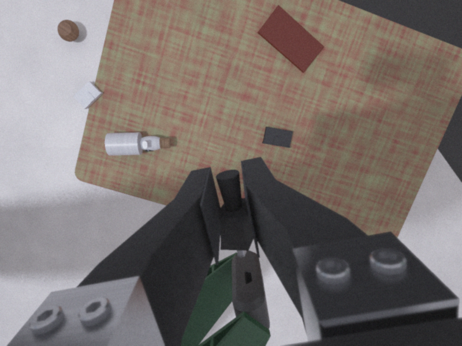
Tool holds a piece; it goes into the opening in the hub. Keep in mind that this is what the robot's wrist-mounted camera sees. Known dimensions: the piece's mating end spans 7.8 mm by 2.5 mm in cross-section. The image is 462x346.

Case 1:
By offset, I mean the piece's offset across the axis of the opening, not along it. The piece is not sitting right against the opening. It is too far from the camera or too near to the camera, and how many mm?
Too far from the camera, by 4.3 mm.
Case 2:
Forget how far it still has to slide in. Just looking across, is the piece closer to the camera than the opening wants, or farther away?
farther away
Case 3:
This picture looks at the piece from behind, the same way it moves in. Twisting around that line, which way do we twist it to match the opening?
Counterclockwise.
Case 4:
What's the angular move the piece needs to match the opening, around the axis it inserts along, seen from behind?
18 degrees counterclockwise
